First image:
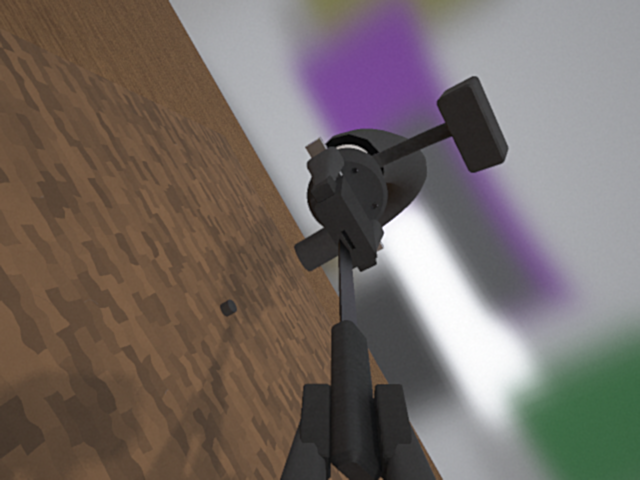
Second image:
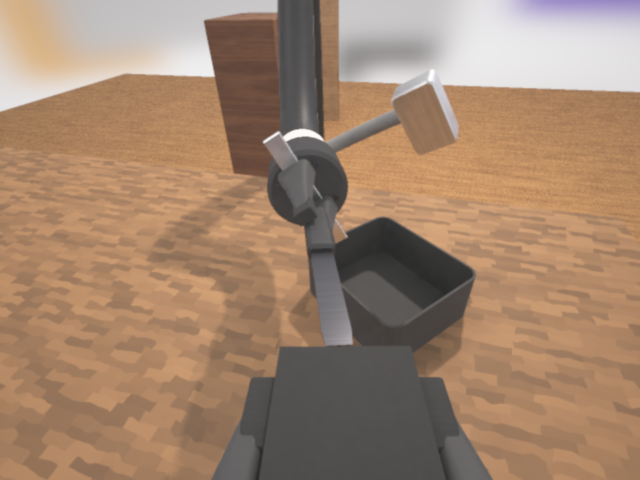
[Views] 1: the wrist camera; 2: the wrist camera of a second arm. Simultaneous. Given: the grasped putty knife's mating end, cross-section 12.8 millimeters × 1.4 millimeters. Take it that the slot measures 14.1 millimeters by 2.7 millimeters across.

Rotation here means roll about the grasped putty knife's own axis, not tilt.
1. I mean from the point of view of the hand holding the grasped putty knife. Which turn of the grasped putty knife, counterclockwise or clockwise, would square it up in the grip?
clockwise
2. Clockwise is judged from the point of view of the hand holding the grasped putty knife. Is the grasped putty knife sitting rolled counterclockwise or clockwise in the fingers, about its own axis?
counterclockwise
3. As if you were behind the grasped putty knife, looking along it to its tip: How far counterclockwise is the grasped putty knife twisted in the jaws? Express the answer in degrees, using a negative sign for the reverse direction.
32
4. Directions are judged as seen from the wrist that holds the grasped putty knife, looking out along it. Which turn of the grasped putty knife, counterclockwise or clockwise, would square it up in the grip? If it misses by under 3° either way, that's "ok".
clockwise
